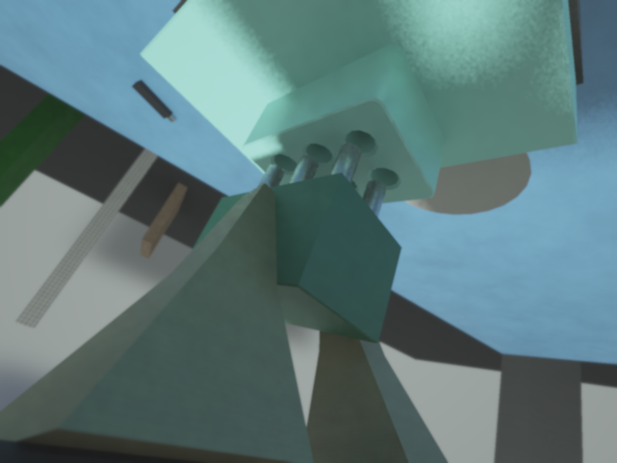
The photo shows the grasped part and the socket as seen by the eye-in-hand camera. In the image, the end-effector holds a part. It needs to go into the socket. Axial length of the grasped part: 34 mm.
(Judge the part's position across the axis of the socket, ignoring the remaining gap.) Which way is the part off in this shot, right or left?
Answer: It's off to the left.
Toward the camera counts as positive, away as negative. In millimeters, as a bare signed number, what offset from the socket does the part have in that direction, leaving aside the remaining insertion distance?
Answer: 0.7
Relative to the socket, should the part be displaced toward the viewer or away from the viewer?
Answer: Away from the viewer
